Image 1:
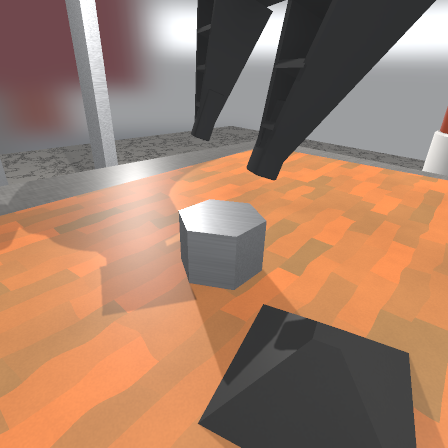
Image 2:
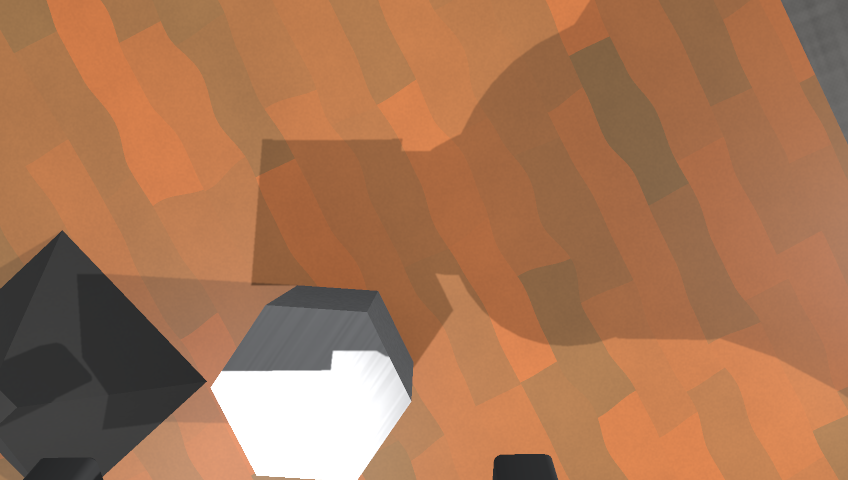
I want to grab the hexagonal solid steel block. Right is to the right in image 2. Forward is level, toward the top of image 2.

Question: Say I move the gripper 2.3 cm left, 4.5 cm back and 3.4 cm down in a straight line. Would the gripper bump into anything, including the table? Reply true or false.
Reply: false
